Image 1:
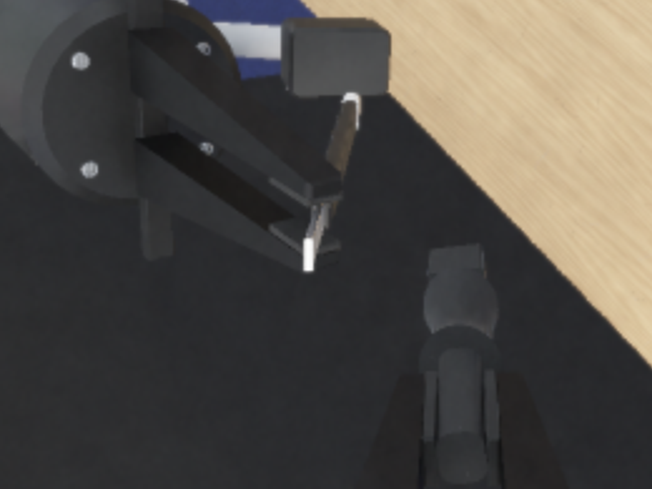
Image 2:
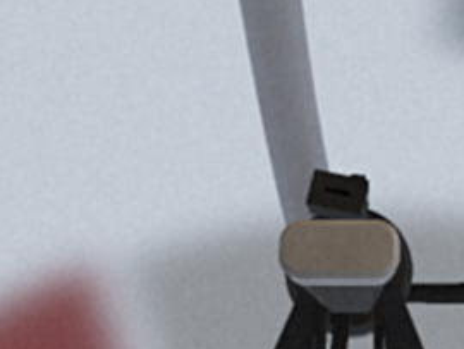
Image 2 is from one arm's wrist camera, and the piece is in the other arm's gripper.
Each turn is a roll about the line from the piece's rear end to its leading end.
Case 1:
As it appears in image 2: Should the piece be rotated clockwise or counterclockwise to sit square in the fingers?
counterclockwise
